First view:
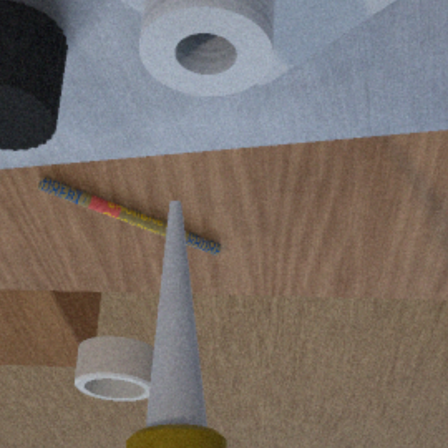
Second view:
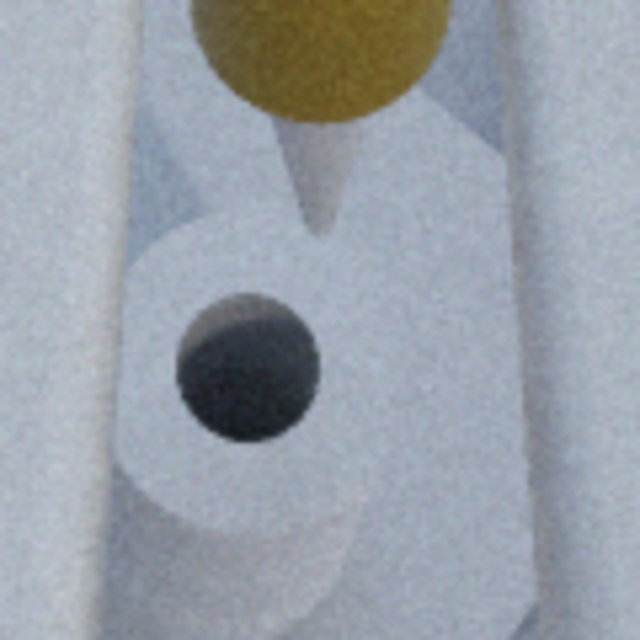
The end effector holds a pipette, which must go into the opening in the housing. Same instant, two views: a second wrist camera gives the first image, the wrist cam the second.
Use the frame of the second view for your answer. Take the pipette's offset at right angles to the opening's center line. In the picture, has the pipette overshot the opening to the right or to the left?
It has overshot to the right.
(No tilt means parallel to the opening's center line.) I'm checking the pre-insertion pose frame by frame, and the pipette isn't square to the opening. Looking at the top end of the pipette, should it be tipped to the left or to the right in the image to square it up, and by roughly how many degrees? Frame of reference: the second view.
To the right, about 4°
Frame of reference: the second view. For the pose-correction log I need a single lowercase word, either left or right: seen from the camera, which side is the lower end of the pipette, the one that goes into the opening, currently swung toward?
right
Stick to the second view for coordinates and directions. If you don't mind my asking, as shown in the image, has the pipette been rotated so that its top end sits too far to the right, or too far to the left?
Its top end sits 4° too far to the left.
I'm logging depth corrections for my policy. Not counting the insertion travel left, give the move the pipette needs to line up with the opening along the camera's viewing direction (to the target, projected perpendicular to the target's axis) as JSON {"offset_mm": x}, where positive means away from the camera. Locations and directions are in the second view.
{"offset_mm": -2}
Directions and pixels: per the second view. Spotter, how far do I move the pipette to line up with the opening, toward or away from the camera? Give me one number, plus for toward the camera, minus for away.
+2 mm
